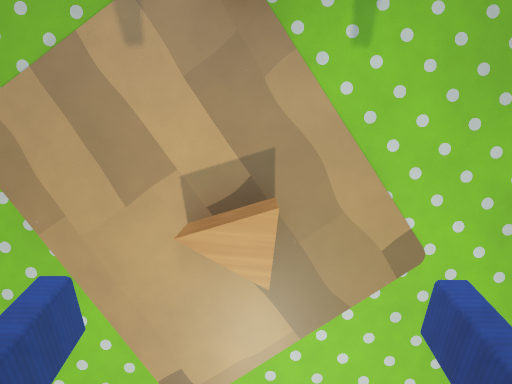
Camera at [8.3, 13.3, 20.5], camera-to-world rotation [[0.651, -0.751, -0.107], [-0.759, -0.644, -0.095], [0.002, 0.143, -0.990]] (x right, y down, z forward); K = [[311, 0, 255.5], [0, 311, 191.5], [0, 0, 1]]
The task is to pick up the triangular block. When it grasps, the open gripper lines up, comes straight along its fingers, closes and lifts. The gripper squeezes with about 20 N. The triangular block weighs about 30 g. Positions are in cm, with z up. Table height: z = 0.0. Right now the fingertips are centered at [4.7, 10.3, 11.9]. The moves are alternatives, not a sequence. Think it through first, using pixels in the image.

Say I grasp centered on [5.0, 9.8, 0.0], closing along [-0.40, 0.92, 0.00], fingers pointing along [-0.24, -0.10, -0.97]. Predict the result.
Open fingertips: [189, 197] and [334, 240]
Their height above the table: 0.0 cm
Way in: a finger hits the table at [191, 182].
Answer: A finger hits the table on the way in.

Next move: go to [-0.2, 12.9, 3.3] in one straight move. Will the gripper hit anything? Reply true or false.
Path of the gripper's tip: [253, 305] to [165, 264]
Height above the table: 11.9 cm to 3.3 cm
After 9.5 cm, a finger hits the triangular block at [270, 281].
Answer: true
